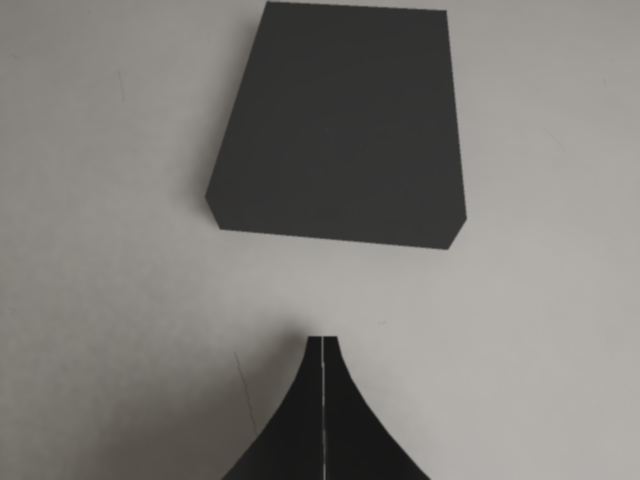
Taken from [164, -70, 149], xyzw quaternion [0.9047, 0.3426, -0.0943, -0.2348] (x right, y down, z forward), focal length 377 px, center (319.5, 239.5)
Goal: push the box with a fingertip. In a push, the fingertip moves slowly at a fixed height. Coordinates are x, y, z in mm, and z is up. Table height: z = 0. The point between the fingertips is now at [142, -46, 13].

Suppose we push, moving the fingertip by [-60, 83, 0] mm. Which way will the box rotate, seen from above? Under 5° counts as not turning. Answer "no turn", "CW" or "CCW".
no turn
